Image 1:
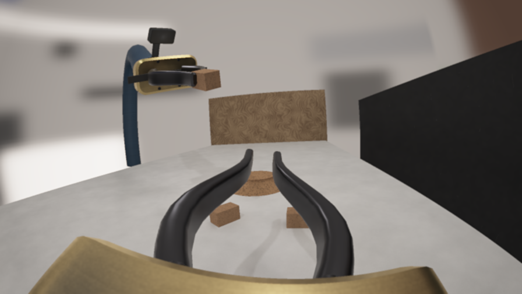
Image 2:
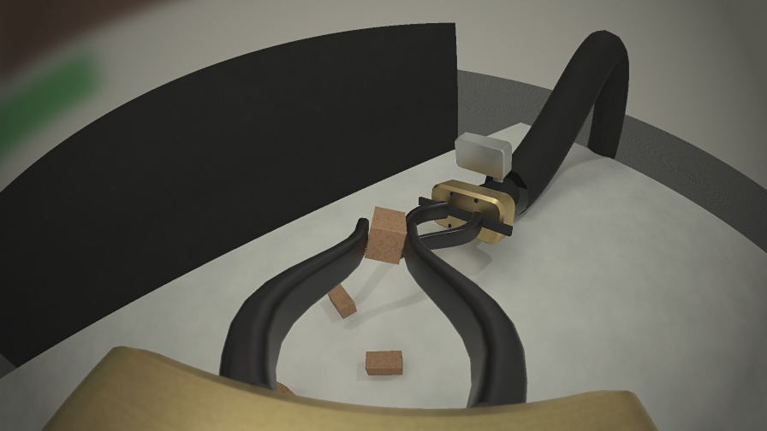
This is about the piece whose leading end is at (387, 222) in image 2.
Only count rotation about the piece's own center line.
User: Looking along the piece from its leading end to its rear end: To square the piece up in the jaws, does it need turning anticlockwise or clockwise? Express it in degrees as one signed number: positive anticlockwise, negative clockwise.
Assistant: -7.1
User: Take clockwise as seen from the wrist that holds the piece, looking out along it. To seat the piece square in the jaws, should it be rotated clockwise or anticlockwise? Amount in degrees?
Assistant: anticlockwise, 7.1°
